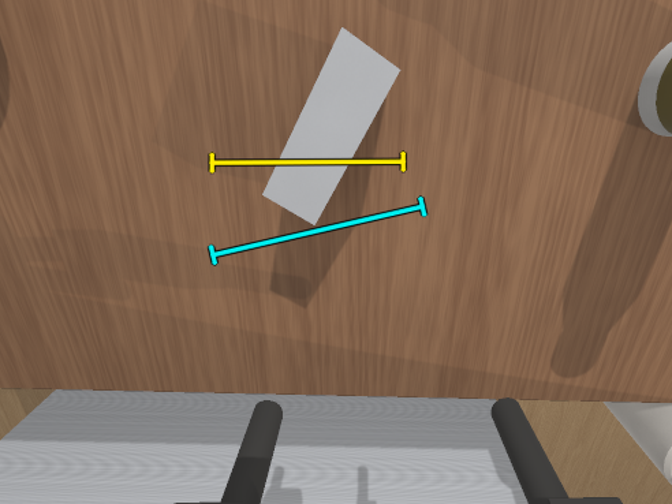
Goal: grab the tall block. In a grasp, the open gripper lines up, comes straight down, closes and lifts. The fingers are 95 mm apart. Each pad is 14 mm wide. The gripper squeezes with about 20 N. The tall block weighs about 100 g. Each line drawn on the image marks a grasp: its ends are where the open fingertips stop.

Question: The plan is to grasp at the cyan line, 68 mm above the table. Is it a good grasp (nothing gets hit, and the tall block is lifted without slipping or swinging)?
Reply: No
